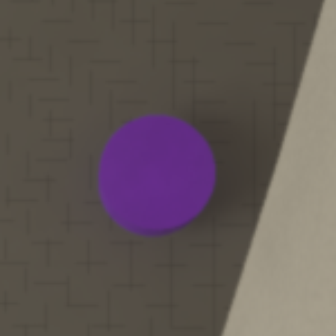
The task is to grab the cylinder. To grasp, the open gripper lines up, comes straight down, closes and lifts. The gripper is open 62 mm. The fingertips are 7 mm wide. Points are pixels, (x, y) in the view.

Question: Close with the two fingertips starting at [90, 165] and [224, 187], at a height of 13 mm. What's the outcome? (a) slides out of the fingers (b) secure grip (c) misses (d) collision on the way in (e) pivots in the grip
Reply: b
